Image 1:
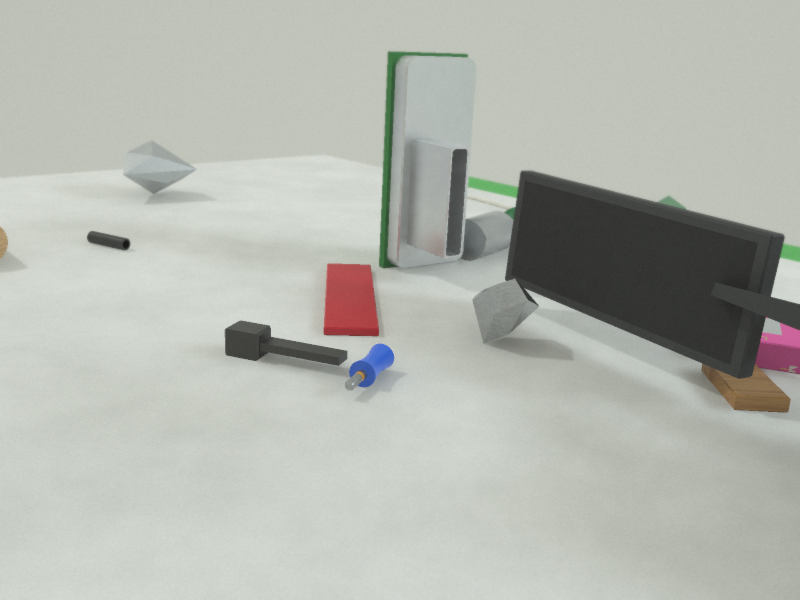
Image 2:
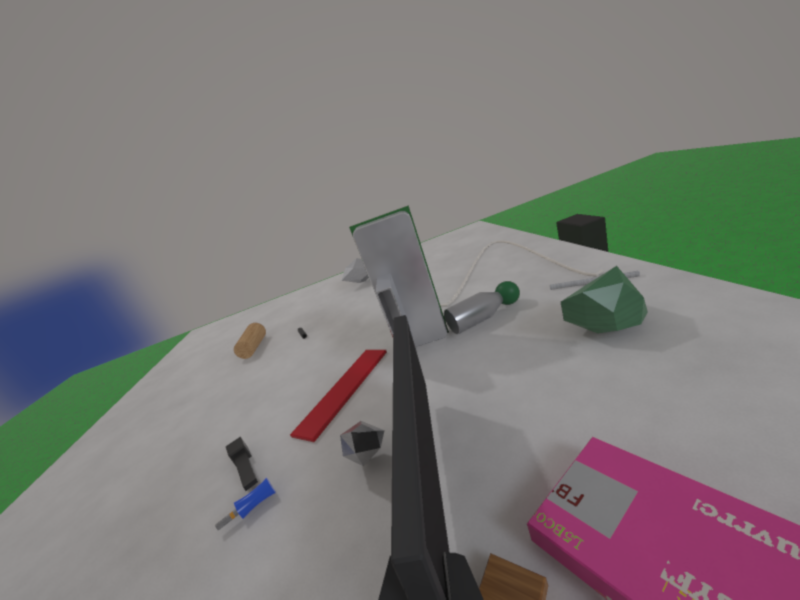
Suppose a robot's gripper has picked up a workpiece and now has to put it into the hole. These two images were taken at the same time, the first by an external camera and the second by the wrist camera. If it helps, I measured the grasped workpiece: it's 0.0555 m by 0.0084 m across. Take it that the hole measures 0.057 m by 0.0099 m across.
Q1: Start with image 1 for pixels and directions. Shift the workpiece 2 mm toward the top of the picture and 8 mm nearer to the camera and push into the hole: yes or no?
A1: No. Turn the workpiece 4° anticlockwise, as seen from its tail end. Then make that move, and guide it straight in.
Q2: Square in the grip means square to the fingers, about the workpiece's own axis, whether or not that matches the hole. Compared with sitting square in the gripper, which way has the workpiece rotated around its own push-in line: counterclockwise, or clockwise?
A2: It has rotated counterclockwise, by 15 degrees.
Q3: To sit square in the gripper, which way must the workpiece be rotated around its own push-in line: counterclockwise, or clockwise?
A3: It must be rotated clockwise, by 15 degrees.
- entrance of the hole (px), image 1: [456, 203]
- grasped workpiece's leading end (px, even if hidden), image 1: [517, 226]
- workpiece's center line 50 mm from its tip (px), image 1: [590, 250]
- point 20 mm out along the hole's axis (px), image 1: [480, 210]
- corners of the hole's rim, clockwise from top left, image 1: [452, 149], [467, 148], [460, 254], [445, 256]
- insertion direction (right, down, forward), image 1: [-0.56, -0.28, 0.78]
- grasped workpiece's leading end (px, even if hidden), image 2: [410, 352]
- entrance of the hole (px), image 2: [396, 324]
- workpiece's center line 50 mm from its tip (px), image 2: [414, 403]
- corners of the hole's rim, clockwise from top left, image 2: [377, 293], [390, 288], [413, 352], [402, 356]
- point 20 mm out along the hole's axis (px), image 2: [397, 336]
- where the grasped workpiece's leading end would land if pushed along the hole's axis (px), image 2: [406, 325]
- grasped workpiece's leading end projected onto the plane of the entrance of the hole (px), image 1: [466, 210]
